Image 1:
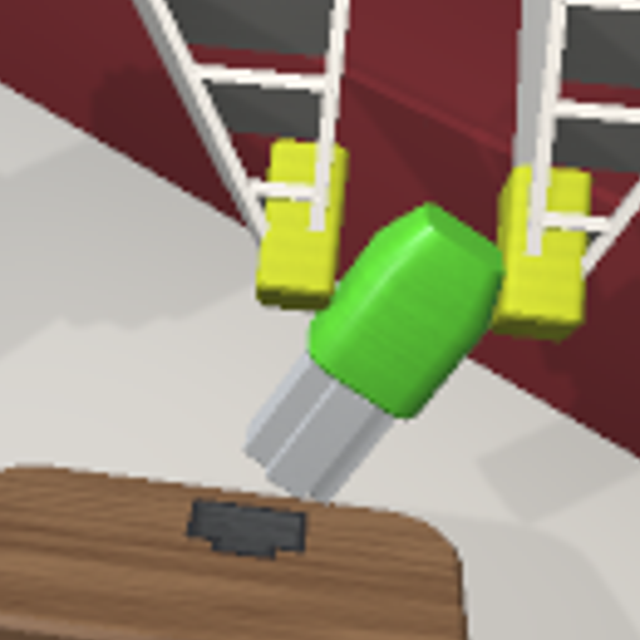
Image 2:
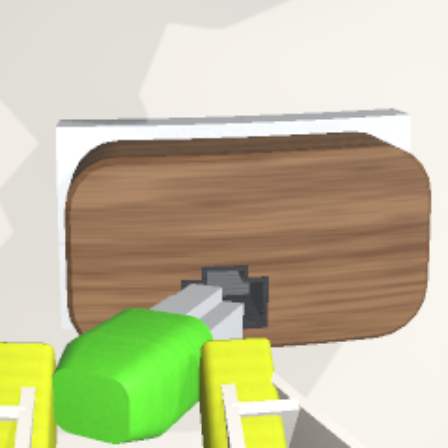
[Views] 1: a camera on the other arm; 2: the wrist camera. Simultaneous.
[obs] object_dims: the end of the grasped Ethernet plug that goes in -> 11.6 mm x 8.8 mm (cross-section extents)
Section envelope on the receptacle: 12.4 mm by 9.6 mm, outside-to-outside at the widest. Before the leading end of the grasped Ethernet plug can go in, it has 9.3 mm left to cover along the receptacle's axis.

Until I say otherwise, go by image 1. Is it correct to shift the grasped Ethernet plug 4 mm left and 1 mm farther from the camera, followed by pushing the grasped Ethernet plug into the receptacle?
Not yet. Tilt the grasped Ethernet plug's rear end 28.3° left and 2.2° farther from the camera, pivoting on its tip. Then make that move, and guide it straight in.
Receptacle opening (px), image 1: (247, 525)
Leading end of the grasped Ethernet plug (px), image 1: (285, 465)
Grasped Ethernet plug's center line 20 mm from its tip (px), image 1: (385, 339)
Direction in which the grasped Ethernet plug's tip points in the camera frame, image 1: [-0.53, 0.77, 0.36]
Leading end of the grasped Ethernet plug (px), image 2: (207, 318)
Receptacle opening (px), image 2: (225, 304)
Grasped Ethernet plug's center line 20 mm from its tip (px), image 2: (147, 364)
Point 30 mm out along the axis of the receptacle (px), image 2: (252, 380)
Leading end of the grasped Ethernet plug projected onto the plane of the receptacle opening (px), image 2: (201, 298)
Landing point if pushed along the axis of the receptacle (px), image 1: (278, 534)
